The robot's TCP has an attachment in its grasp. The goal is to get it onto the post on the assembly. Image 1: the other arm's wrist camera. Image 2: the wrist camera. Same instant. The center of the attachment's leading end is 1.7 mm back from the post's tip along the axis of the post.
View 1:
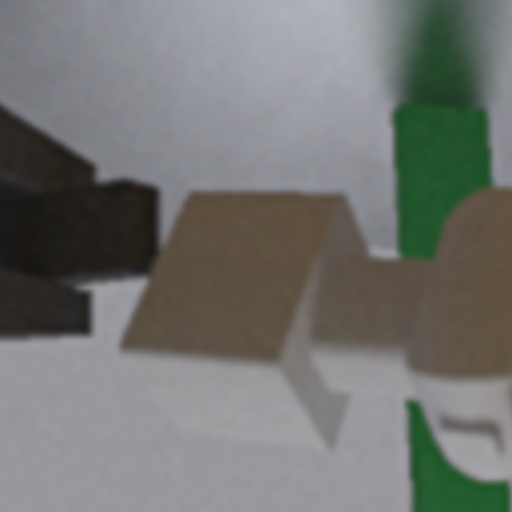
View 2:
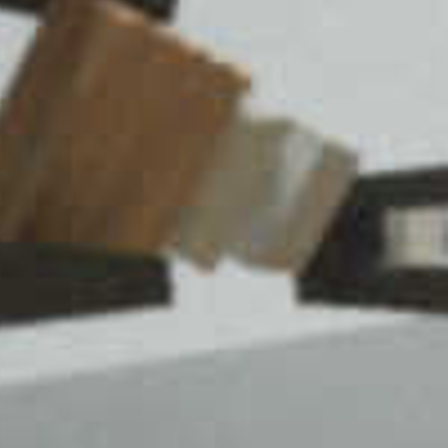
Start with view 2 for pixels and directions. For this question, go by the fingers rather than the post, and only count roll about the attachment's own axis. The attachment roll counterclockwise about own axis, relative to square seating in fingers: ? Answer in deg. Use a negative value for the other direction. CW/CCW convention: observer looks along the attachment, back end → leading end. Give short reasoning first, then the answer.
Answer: Across its leading end, its midline runs from (254, 251) to (320, 128)
Square in the fingers, that would run from (287, 259) to (287, 121)
So it's rolled about 31° clockwise
=> -31
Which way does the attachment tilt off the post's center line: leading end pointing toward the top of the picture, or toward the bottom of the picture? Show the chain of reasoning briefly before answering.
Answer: Leading end at (286, 190)
50 mm back along its center line: (128, 144)
If it were straight, that would be at (164, 194)
The difference has a component of 56.4 px toward the top of the picture
At about 9.05 px/mm, that's 56.4 / 9.05 = 6.2 mm
Its back end leans asin(6.2 / 50) = 7° that way, so its leading end points toward the bottom of the picture
=> Down
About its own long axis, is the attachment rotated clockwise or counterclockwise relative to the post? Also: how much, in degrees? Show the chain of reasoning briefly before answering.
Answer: Across its leading end, its midline runs from (254, 251) to (320, 128)
Matched to the post, that would run from (287, 259) to (287, 121)
So it's rolled about 31° clockwise
=> Clockwise, 31°
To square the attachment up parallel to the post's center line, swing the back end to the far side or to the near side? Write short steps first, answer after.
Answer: Leading end at (286, 190)
50 mm back along its center line: (128, 144)
If it were straight, that would be at (164, 194)
The difference has a component of 32.5 px to the far side
At about 8.25 px/mm, that's 32.5 / 8.25 = 3.9 mm
Its back end leans asin(3.9 / 50) = 4° that way, so its leading end points to the near side
=> Near side
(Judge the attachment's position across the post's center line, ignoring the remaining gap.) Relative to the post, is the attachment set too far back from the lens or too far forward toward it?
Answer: Too far back from the lens, 3.1 mm.
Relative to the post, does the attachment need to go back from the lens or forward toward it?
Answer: Forward toward the lens, 3.1 mm.
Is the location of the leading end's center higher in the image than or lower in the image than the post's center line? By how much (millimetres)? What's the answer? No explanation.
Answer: Higher, 9.2 mm
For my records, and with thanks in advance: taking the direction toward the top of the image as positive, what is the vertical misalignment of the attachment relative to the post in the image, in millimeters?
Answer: +9.2 mm
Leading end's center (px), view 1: (185, 311)
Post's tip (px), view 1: (152, 226)
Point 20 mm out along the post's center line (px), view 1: (316, 204)
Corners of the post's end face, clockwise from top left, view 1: (144, 191), (161, 196), (160, 260), (142, 257)
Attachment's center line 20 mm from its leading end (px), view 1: (357, 324)
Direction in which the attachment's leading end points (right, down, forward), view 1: [-0.96, -0.10, 0.27]
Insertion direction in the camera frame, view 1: [-0.93, 0.01, 0.36]
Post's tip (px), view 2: (316, 247)
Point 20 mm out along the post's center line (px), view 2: (280, 255)
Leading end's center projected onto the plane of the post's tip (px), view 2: (289, 190)
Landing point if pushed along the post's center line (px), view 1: (172, 312)
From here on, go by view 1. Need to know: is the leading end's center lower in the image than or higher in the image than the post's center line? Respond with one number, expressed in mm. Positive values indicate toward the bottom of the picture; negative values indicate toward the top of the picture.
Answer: +9.5
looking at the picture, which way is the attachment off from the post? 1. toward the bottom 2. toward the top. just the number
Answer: 1
